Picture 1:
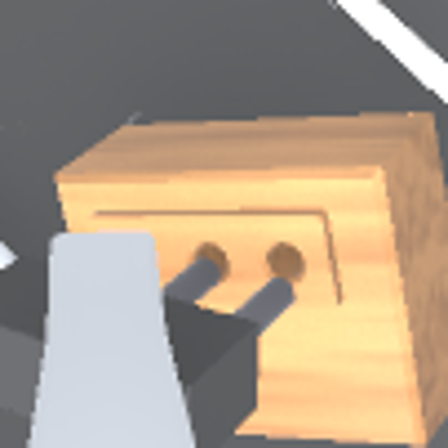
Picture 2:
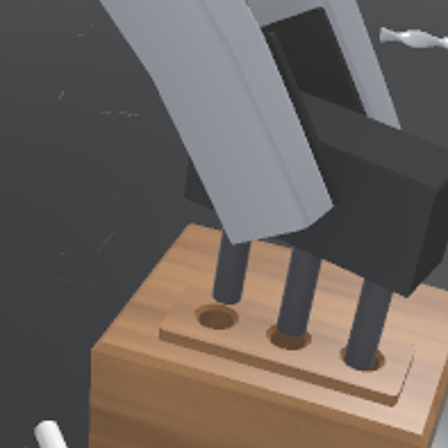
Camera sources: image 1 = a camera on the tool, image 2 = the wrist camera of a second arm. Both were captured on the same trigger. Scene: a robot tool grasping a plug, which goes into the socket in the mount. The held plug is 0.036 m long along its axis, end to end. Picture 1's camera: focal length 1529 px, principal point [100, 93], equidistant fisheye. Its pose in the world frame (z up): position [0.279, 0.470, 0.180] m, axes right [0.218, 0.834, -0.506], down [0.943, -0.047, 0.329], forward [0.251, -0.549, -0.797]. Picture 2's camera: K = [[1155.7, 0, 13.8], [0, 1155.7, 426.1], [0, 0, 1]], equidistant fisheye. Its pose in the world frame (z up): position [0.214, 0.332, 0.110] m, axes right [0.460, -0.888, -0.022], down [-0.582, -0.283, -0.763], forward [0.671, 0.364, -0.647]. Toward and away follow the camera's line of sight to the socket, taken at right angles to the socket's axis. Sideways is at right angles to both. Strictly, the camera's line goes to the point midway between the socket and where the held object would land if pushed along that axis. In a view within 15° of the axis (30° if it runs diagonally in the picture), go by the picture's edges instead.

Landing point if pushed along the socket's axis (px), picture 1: [209, 269]
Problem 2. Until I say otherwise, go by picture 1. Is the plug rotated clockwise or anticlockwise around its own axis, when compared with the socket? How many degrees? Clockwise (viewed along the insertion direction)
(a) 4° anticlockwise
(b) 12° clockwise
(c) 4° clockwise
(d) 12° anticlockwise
b
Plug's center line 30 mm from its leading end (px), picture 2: [327, 158]
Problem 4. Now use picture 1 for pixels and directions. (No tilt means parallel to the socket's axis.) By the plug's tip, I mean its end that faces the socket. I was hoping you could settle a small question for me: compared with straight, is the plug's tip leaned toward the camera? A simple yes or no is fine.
Yes
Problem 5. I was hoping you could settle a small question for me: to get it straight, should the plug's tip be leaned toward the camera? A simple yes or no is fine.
No
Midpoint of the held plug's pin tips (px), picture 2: [291, 327]
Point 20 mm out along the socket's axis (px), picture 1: [140, 325]
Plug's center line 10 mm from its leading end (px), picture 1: [170, 302]
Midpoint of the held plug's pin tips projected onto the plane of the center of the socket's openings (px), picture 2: [290, 332]
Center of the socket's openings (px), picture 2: [288, 336]
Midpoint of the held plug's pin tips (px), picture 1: [206, 272]
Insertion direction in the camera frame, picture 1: [0.51, -0.33, 0.80]
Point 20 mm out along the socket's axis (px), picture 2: [304, 225]
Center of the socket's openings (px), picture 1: [208, 262]
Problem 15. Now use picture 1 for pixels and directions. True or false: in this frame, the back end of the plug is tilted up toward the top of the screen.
True
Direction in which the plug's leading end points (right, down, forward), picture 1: [0.56, -0.33, 0.76]
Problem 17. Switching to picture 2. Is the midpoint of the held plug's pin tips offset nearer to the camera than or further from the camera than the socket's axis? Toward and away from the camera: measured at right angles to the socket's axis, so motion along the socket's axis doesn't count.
Further
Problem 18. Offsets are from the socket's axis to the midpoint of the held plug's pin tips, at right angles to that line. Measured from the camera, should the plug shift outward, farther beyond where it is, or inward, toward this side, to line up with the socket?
Inward
